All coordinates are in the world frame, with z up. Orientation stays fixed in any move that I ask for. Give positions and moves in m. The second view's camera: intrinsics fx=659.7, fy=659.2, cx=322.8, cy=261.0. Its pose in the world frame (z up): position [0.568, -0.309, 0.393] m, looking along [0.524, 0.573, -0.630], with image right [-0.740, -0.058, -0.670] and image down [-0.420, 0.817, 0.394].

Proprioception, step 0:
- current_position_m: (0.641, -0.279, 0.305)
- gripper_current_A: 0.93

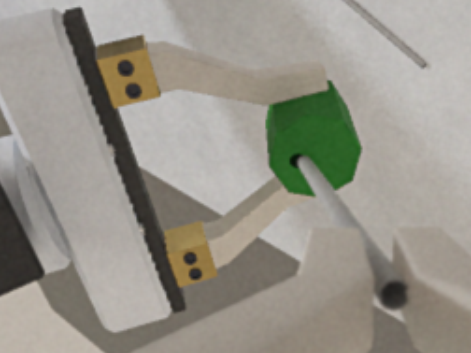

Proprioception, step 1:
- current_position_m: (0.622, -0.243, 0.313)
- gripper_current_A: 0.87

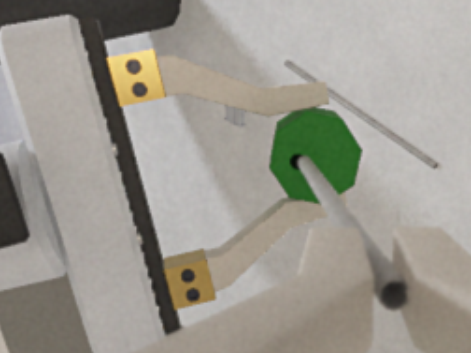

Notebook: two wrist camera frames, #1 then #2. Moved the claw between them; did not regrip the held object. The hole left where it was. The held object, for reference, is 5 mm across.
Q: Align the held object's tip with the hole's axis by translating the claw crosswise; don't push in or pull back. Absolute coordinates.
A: (0.624, -0.243, 0.315)
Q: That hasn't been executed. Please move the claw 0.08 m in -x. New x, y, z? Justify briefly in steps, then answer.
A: Now at (0.622, -0.243, 0.313)
Move by (-0.080, 0.000, 0.000)
x: 0.622 - 0.080 = 0.542
y: -0.243 + 0.000 = -0.243
z: 0.313 + 0.000 = 0.313
=> (0.542, -0.243, 0.313)
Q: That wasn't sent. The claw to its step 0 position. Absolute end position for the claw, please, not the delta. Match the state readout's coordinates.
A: (0.641, -0.279, 0.305)
